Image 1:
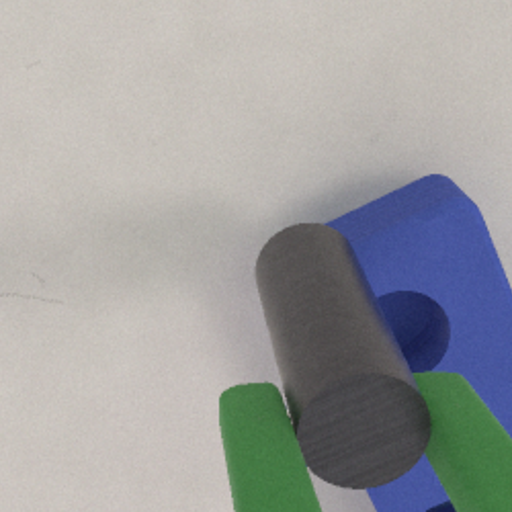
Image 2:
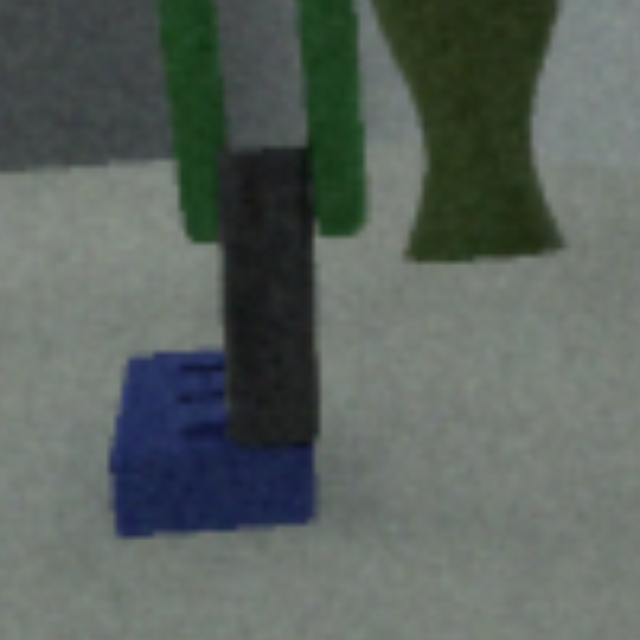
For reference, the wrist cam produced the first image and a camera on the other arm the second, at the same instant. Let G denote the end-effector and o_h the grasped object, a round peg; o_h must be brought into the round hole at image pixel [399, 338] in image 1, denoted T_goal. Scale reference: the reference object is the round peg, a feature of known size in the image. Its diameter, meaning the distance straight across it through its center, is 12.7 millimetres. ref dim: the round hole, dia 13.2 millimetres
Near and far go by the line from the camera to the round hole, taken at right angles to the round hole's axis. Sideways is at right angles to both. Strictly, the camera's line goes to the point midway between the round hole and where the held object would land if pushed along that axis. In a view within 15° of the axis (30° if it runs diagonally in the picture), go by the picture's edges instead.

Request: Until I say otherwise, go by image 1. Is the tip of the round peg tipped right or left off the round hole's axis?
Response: Right

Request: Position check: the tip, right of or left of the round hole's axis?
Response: Left

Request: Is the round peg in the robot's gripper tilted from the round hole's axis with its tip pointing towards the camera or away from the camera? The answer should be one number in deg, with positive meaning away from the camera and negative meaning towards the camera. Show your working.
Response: Tip at [306, 270]
30 mm back along its center line: [347, 387]
If it were straight, that would be at [355, 377]
The difference has a component of 5.5 px away from the camera
At about 8.73 px/mm, that's 5.5 / 8.73 = 0.6 mm
Its rear end leans asin(0.6 / 30) = 1° that way, so its tip points towards the camera
=> -1

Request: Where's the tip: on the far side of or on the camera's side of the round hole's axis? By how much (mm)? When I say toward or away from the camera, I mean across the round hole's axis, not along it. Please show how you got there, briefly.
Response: Image 1: tip at [306, 270], round hole at [399, 338]
Image 2: tip at [273, 436], round hole at [219, 429]
Let g be the gap along the axis, d the offset away from image 1's camera, and s the offset to the right in image 1
s ≈ -6.4 mm
In image 1 it looks -12.9 mm out along the axis: 0.47 g + 0.88 d + 0.04 s = -12.9
In image 2 it looks -1.6 mm out along the axis: 0.98 g + 0.18 d - 0.01 s = -1.6
Solving: g = 1.0 mm, d = -14.9 mm
=> Camera's side, 14.9 mm
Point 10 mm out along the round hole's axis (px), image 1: [419, 372]
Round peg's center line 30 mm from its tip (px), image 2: [265, 214]
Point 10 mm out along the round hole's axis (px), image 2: [214, 359]
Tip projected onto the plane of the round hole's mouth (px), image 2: [274, 443]
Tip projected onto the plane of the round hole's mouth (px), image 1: [304, 268]

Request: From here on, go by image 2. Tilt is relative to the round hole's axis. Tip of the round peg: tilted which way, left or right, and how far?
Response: 2° to the left

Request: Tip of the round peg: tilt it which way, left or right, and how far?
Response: 2° to the right

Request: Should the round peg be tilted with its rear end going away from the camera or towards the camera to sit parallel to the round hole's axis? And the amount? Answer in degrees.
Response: Towards, 1°

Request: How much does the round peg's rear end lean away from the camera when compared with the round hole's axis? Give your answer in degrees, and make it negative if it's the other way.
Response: 1
